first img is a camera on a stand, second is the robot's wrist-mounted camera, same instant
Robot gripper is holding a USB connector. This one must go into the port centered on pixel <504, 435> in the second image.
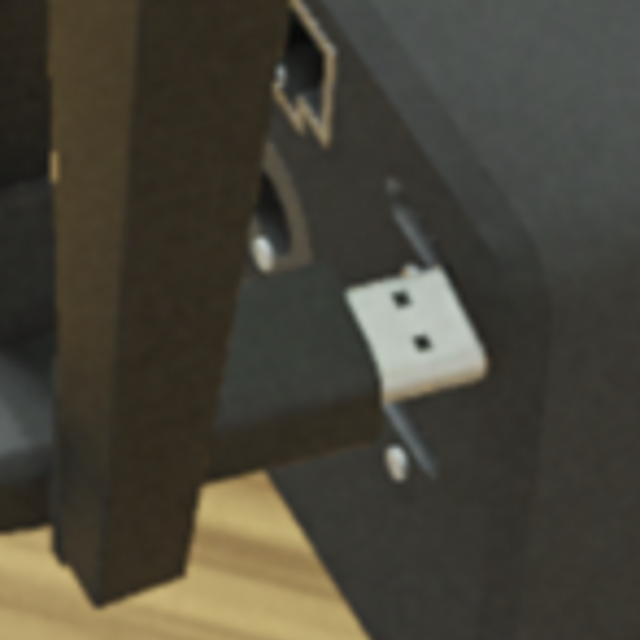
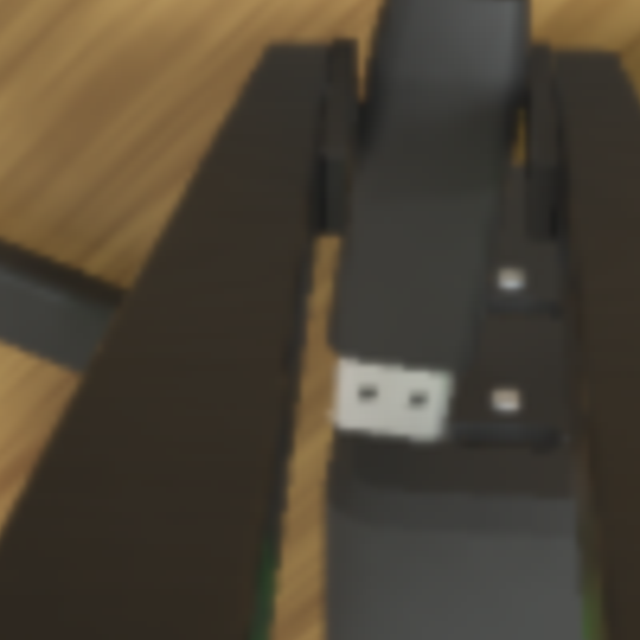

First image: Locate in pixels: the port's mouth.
[421, 236]
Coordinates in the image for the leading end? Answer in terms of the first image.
[462, 321]
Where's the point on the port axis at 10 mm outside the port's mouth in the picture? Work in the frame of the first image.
[277, 286]
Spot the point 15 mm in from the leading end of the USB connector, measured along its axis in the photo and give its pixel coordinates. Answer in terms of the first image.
[230, 381]
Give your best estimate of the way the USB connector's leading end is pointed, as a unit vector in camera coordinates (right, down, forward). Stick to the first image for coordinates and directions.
[0.96, -0.21, 0.19]
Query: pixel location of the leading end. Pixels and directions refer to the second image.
[386, 426]
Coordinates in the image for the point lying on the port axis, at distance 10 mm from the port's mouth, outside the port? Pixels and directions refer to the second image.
[509, 319]
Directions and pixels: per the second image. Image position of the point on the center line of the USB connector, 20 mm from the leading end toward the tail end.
[427, 182]
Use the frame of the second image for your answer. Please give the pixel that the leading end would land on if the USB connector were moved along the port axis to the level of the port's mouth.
[386, 446]
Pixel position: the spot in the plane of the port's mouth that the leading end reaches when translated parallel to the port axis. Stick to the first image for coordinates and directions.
[488, 312]
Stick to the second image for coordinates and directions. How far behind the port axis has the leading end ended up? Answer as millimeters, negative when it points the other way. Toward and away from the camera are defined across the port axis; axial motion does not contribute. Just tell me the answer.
-2
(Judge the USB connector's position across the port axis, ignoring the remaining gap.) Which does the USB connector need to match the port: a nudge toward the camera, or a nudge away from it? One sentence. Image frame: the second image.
It needs a nudge away from the camera.
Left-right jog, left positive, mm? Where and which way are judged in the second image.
-9 mm
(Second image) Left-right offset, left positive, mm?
9 mm
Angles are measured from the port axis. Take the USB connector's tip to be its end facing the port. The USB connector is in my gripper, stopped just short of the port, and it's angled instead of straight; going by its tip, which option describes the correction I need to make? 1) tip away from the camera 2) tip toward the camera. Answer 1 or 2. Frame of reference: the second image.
1
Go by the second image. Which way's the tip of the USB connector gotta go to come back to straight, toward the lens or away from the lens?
Away
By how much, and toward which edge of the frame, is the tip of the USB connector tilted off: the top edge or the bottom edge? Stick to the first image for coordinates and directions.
5° toward the bottom edge
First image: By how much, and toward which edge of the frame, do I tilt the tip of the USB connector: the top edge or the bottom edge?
5° toward the top edge
